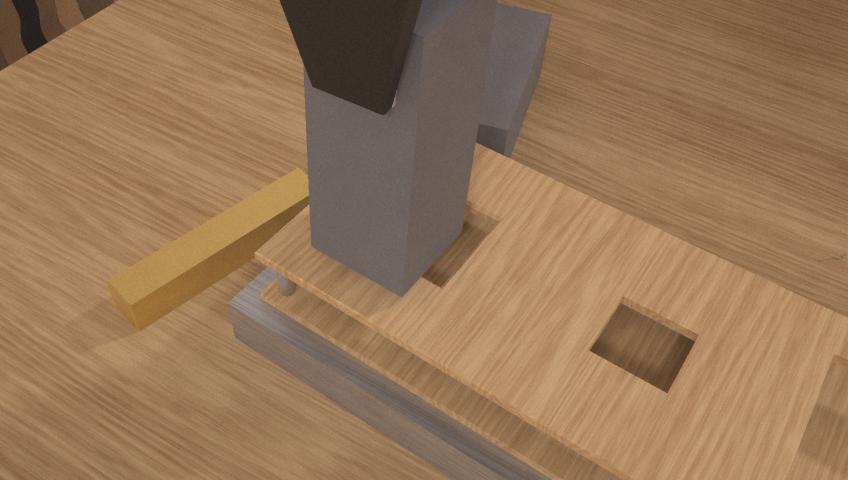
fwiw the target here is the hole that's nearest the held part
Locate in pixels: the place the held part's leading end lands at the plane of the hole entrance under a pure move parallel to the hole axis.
[387, 242]
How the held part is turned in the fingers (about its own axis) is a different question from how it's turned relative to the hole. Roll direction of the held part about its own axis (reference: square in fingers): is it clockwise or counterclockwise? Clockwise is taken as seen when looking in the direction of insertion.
clockwise
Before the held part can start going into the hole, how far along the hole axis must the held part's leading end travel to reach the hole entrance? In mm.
1.6 mm
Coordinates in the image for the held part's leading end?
[387, 239]
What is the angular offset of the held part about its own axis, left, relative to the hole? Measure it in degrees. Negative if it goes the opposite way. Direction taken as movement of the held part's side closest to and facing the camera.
-1
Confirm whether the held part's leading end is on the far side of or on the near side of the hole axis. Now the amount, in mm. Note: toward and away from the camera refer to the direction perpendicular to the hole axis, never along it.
near side, 7.1 mm
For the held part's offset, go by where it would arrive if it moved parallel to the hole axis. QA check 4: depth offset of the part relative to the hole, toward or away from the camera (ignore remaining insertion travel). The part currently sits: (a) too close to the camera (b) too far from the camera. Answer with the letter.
a
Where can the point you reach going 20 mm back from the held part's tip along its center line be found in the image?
[391, 186]
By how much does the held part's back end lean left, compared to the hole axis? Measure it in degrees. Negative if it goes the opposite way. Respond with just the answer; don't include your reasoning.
-1
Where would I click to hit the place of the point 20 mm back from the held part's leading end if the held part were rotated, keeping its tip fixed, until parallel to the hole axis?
[389, 188]
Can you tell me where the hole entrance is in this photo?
[425, 226]
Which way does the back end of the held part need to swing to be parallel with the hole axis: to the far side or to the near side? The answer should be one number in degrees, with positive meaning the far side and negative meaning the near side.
-2
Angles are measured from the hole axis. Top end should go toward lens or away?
toward
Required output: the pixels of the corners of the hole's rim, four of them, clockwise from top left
[349, 234], [411, 174], [498, 218], [440, 285]
